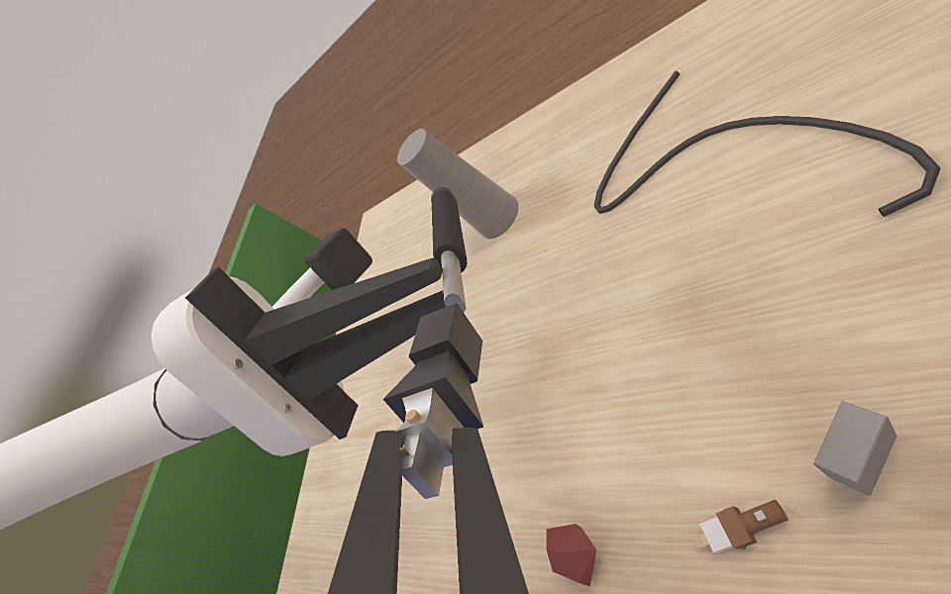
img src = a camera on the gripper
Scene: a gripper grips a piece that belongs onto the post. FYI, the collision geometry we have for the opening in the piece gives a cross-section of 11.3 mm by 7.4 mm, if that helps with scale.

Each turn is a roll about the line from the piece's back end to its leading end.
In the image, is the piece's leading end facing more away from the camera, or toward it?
Away
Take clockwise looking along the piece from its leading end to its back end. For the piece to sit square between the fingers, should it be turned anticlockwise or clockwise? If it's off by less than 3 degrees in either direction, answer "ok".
Anticlockwise
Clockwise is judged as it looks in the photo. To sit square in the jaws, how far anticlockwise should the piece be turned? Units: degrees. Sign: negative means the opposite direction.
-32
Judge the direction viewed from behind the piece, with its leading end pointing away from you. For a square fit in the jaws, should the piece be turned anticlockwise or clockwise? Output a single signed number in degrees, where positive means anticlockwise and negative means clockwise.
-32
